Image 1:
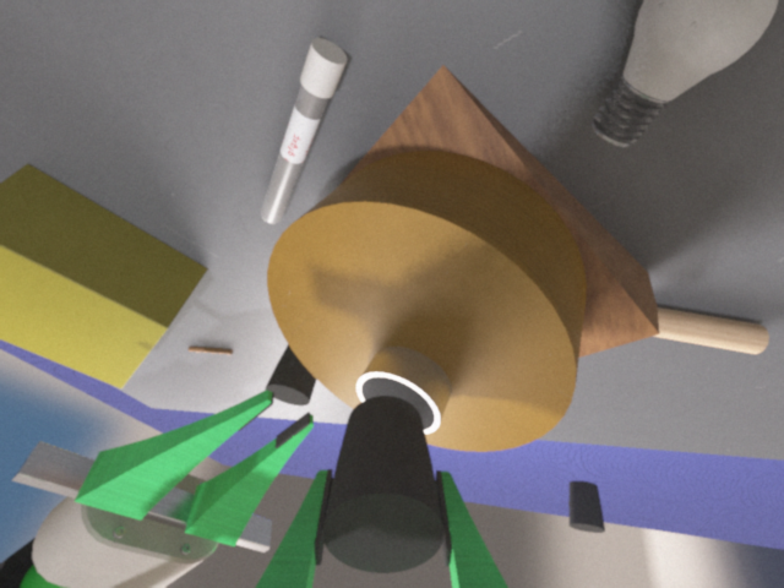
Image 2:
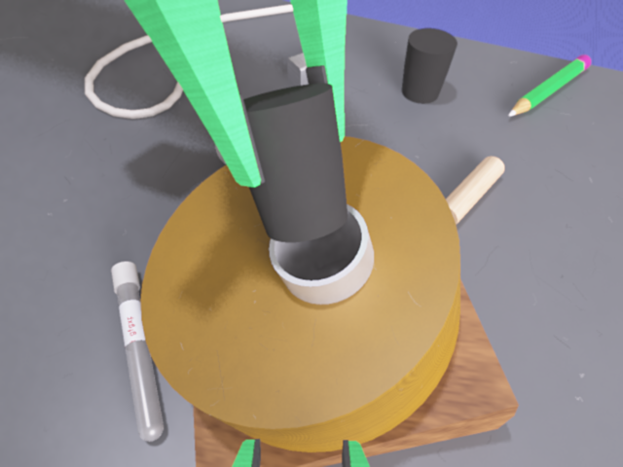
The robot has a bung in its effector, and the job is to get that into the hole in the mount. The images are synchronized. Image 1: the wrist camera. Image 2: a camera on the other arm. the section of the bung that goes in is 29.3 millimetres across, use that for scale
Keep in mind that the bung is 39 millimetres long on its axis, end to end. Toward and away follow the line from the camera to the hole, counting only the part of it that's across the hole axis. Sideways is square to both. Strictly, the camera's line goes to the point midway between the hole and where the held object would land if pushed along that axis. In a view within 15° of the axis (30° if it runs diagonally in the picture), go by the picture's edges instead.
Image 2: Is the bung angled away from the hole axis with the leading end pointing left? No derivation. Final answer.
Yes

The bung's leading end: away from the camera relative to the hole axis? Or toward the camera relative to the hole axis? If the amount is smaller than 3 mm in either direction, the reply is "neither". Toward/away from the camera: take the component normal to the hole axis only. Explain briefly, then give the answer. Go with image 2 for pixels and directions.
Image 2: leading end at (306, 222), hole at (317, 240)
Image 1: leading end at (385, 425), hole at (396, 404)
Let g be the gap along the axis, d the offset away from image 2's camera, and s the offset to the right in image 2
s ≈ -0.6 mm
In image 2 it looks 6.5 mm out along the axis: 0.58 g + 0.81 d = 6.5
In image 1 it looks 8.1 mm out along the axis: 0.86 g - 0.48 d + 0.16 s = 8.1
Solving: g = 10.0 mm, d = 0.9 mm
=> neither

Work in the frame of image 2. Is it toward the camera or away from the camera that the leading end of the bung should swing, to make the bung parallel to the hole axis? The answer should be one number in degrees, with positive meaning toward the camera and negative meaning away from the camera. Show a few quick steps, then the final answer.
If it were straight, the bung would be seen about 38° from end-on
It's seen about 66° from end-on
Its rear end leans 66 - 38 = 28° away from the camera, so its leading end points toward the camera
=> -28
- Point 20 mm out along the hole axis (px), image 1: (372, 452)
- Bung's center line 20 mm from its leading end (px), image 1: (384, 474)
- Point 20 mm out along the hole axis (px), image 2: (300, 204)
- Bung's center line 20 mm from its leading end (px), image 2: (292, 161)
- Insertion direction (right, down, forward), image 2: [0.26, 0.55, 0.80]
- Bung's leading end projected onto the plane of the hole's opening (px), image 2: (314, 239)
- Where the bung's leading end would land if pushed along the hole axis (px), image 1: (396, 403)

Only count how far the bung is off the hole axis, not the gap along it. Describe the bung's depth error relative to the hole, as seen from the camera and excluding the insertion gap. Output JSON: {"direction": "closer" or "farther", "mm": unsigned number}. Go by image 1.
{"direction": "closer", "mm": 1.1}

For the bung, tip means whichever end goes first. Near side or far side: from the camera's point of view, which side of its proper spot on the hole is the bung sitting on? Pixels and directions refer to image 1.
Near side
